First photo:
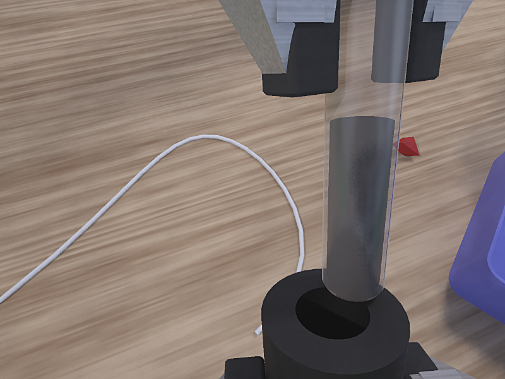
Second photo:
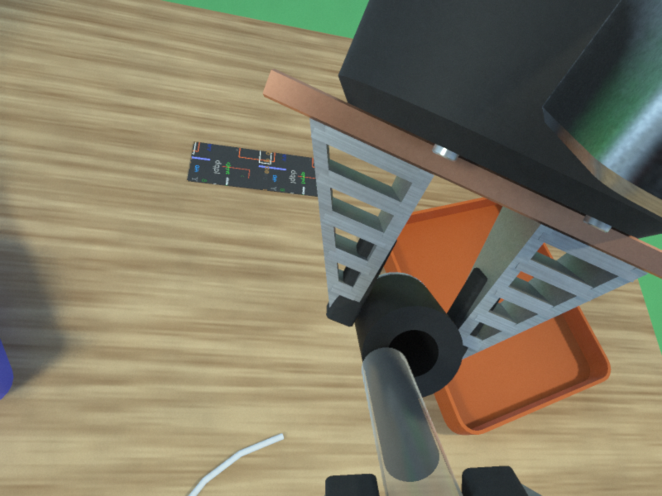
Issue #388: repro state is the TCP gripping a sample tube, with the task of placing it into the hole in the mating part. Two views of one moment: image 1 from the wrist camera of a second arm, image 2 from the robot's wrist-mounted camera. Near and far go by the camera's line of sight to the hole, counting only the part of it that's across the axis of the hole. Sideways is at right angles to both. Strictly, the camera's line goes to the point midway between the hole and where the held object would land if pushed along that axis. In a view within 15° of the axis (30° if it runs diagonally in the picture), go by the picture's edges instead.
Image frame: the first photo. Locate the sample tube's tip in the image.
(352, 283)

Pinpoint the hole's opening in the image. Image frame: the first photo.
(331, 310)

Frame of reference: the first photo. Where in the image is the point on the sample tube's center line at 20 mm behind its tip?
(358, 181)

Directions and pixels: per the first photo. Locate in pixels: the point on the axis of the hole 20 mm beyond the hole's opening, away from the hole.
(335, 203)

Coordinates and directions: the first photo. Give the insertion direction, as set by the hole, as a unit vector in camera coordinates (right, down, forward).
[0.06, 0.93, 0.36]

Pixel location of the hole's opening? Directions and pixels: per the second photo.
(412, 353)

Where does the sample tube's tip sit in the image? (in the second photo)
(384, 366)

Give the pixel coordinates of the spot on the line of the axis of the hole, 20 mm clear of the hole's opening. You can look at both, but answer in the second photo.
(435, 404)

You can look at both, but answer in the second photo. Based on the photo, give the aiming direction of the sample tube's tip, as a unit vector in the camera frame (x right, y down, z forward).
[-0.03, -0.24, 0.97]

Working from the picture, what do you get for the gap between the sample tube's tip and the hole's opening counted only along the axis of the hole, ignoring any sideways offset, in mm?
1.1 mm

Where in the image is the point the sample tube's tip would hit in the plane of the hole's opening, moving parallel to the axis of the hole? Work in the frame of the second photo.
(383, 364)

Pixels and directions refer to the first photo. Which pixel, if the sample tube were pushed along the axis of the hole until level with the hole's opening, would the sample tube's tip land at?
(351, 288)

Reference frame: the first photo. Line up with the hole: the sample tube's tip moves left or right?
left

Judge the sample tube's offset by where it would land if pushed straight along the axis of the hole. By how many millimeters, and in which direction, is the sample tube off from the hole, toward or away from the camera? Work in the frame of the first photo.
6.6 mm away from the camera

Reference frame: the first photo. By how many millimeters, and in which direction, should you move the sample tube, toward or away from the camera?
6.6 mm toward the camera

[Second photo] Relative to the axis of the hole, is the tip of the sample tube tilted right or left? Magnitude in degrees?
0°

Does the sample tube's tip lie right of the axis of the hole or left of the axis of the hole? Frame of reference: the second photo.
left
